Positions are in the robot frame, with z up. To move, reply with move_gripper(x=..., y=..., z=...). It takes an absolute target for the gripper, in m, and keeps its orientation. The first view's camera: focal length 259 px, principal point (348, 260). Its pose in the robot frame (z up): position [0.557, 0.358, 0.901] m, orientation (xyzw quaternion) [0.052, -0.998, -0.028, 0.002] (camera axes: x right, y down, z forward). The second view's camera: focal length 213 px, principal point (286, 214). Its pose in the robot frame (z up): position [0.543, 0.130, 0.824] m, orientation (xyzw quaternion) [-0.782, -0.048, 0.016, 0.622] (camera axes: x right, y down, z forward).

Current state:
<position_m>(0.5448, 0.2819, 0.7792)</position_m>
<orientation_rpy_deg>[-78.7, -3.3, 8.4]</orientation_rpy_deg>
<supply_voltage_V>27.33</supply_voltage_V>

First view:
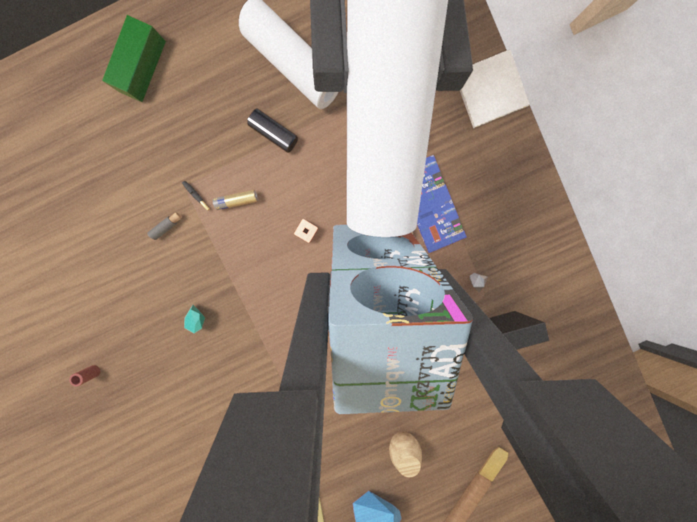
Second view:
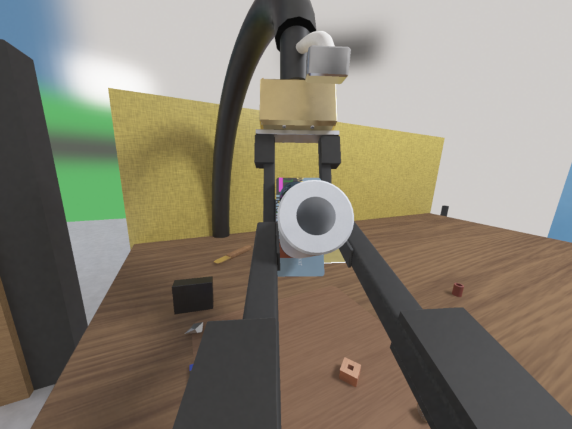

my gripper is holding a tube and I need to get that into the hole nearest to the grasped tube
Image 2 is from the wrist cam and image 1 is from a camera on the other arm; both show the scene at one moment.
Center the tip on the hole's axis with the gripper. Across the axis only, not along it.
move_gripper(x=0.5448, y=0.2819, z=0.7792)
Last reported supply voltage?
27.33 V
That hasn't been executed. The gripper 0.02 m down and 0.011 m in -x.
move_gripper(x=0.5338, y=0.2819, z=0.7592)
